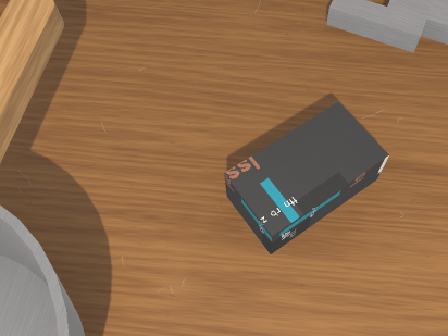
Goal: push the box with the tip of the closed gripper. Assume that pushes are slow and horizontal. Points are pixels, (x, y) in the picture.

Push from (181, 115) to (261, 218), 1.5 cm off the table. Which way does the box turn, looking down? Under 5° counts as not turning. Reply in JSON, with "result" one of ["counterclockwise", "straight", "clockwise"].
{"result": "counterclockwise"}
